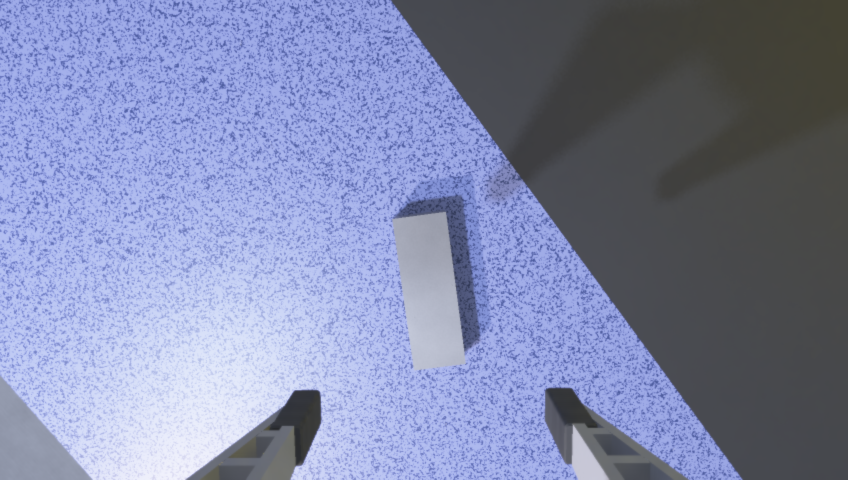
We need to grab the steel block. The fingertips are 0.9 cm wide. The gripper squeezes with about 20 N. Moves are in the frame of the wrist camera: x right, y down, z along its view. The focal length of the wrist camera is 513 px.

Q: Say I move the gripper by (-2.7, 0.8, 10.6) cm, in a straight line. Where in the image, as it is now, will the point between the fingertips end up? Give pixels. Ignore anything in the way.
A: (378, 355)

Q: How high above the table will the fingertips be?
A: 2.5 cm

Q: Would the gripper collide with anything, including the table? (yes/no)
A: no
